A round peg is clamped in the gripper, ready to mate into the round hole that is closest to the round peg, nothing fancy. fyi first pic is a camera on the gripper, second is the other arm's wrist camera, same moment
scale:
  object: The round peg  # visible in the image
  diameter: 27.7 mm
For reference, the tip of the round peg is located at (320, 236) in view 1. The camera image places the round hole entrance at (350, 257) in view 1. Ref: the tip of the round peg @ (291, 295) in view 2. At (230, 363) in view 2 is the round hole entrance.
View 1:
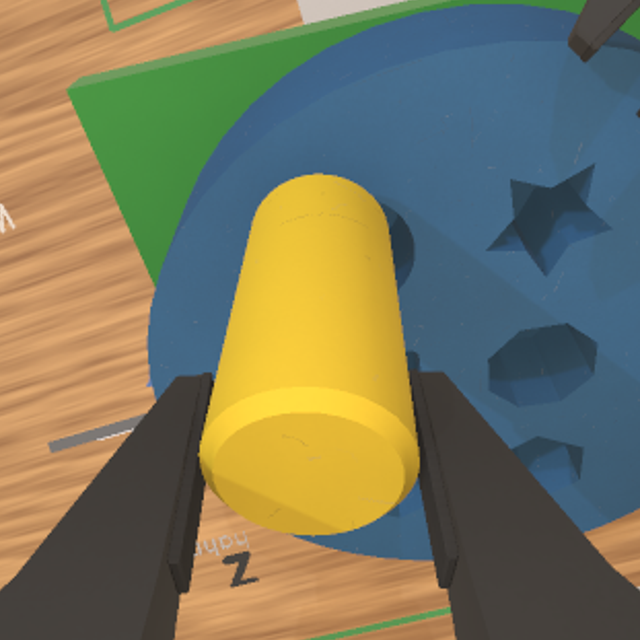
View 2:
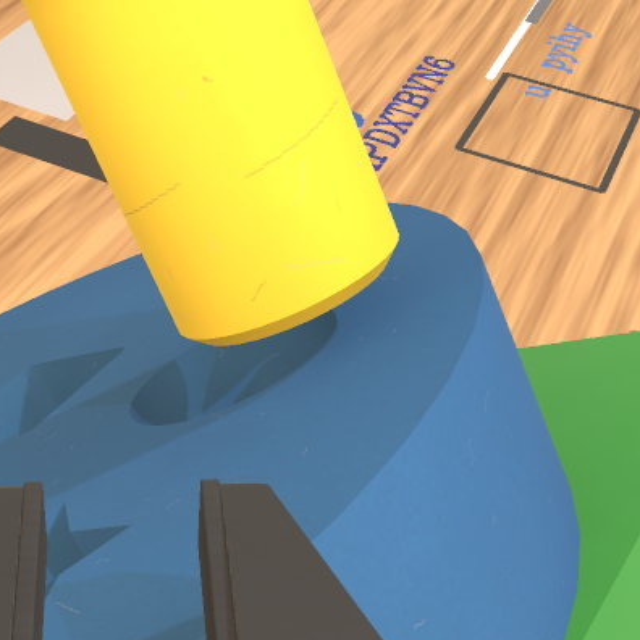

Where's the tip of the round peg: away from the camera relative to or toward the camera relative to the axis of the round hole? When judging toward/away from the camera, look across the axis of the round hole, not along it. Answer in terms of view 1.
toward

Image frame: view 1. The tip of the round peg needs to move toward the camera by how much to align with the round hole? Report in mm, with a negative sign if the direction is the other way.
-8.2

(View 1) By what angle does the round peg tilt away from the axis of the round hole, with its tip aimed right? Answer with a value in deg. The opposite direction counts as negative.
1.4

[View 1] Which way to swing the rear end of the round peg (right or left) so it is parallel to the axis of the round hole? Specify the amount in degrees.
1.4° right
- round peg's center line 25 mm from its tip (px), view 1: (316, 306)
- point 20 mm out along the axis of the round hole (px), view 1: (354, 310)
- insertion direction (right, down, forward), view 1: [0.01, -0.65, 0.76]
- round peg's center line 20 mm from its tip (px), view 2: (223, 137)
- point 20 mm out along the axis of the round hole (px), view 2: (159, 217)
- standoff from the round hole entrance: 5.0 mm
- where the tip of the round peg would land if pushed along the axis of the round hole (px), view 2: (308, 332)
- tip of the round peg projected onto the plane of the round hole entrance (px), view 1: (320, 224)
